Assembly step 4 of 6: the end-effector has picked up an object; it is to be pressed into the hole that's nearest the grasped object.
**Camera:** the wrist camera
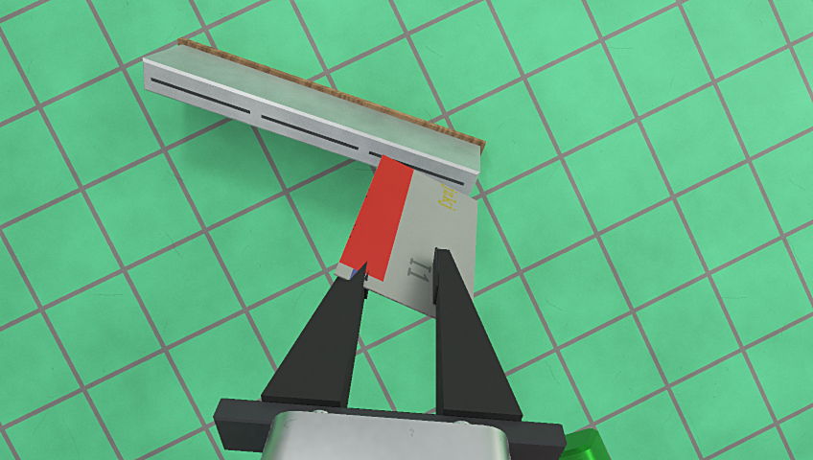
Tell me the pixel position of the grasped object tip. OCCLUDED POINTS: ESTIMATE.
(430, 178)
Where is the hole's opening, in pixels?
(416, 168)
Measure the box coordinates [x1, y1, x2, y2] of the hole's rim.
[369, 151, 463, 185]
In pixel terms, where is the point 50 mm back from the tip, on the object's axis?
(417, 240)
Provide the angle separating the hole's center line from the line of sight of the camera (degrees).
26°
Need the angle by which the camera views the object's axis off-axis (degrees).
32°
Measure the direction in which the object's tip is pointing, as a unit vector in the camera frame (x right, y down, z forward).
[0.15, -0.61, 0.78]
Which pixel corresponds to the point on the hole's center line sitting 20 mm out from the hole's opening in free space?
(412, 185)
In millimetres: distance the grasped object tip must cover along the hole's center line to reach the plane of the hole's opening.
19 mm
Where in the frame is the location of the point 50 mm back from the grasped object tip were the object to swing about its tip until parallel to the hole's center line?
(419, 232)
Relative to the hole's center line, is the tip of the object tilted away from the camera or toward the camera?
Toward
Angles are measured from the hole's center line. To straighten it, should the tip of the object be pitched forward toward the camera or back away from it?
The tip should be pitched back away from the camera.
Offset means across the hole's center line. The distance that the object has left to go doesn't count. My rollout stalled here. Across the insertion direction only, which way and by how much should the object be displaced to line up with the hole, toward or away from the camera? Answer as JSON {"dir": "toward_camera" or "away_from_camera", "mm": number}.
{"dir": "away_from_camera", "mm": 6}
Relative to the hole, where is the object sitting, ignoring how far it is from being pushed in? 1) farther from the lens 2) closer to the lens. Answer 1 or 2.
2
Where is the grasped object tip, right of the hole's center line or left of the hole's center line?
Right
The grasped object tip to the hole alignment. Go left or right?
Left
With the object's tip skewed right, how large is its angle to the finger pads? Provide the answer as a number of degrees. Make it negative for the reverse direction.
6
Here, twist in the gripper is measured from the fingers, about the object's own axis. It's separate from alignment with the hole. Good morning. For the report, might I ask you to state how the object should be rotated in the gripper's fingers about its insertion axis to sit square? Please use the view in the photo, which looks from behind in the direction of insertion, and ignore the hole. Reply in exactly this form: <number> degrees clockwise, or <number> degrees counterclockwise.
22 degrees counterclockwise
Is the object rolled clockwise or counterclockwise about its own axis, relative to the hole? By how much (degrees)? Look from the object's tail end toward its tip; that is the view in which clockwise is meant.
Clockwise, 9°
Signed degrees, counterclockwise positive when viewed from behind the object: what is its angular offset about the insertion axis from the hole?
-9
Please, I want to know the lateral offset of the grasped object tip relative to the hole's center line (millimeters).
10 mm
